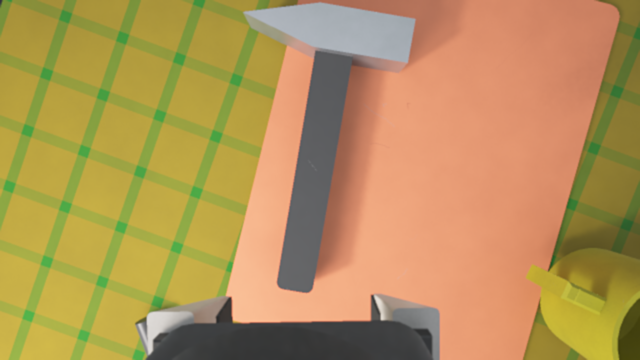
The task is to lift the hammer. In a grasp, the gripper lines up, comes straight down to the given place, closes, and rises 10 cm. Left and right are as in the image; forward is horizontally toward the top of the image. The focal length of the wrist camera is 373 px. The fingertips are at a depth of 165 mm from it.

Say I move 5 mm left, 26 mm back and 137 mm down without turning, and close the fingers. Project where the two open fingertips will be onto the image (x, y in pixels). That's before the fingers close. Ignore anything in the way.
(266, 275) and (341, 274)

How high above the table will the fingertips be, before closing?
7 mm

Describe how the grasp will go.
It swings in the fingers, since they grip too far from its center of mass.

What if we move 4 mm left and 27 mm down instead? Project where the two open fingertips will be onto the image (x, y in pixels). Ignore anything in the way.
(236, 289) and (355, 287)

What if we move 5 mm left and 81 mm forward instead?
(219, 125) and (360, 122)

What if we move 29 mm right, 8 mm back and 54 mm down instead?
(304, 287) and (407, 285)
